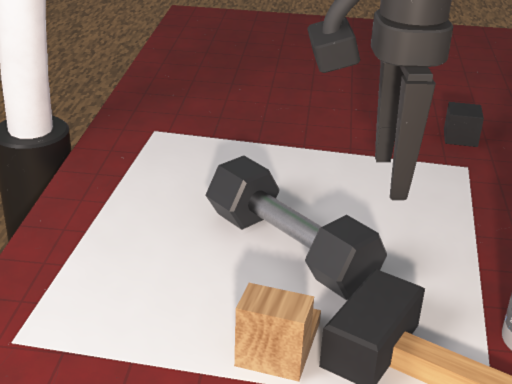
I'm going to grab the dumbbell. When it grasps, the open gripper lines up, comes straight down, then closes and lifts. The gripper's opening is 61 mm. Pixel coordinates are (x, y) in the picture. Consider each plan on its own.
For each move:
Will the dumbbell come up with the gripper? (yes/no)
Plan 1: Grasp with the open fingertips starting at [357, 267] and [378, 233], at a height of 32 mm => no
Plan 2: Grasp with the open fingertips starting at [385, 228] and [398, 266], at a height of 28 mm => no
